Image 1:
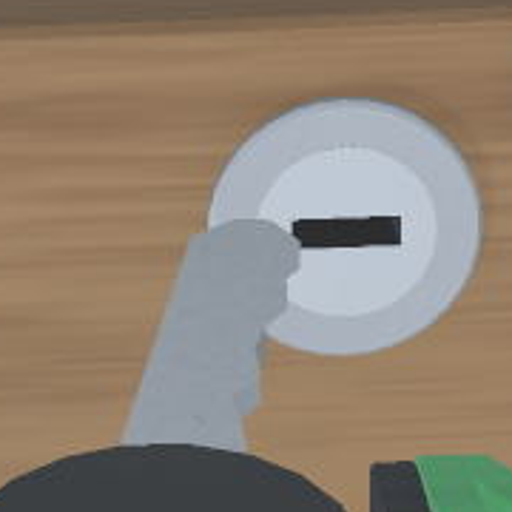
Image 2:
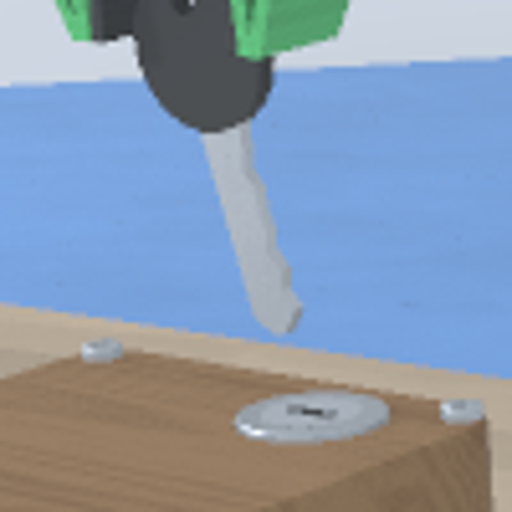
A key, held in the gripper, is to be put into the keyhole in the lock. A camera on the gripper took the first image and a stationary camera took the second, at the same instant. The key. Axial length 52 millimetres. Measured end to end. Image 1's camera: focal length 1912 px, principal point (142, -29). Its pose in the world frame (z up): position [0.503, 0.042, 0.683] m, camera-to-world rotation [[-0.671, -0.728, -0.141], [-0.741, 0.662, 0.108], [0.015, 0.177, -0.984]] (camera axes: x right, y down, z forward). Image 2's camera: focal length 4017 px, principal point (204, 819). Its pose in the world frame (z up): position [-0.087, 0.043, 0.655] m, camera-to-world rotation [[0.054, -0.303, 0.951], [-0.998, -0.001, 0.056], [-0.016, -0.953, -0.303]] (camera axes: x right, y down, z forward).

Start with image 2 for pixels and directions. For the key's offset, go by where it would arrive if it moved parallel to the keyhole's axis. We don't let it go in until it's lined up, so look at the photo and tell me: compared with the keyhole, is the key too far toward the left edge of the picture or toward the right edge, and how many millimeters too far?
Toward the left edge, 2.8 mm

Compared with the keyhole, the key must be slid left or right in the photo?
Right

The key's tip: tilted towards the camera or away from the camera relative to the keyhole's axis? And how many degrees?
5° towards

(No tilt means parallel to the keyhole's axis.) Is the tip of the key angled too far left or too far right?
Too far right

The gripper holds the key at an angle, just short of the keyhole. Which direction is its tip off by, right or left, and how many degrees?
Right, 12 degrees

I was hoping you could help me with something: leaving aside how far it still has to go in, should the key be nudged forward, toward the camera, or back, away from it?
forward

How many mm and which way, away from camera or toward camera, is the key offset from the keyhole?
8.4 mm away from the camera.
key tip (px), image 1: (253, 232)
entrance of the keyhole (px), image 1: (345, 232)
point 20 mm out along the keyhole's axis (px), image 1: (381, 348)
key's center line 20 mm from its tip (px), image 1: (212, 382)
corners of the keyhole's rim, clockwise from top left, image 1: (290, 219), (400, 215), (400, 245), (291, 249)
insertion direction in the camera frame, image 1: [-0.02, -0.26, 0.97]
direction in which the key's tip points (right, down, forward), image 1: [0.19, -0.35, 0.92]
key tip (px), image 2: (285, 332)
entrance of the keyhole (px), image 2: (311, 412)
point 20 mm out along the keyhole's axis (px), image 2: (301, 269)
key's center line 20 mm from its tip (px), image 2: (245, 193)
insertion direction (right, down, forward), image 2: [0.07, 0.93, 0.36]
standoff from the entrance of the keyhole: 9.4 mm
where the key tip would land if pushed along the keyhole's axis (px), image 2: (290, 397)
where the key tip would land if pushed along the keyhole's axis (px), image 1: (244, 184)

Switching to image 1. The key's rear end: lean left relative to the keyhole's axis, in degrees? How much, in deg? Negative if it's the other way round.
13

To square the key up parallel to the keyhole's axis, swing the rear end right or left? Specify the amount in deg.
13° right

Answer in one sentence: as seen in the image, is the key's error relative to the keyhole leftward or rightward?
Its error is leftward.

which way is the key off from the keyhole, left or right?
left

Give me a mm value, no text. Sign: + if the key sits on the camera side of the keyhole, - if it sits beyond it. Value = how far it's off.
5.9

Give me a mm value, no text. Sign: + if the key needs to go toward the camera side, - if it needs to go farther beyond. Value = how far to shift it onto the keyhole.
-5.9
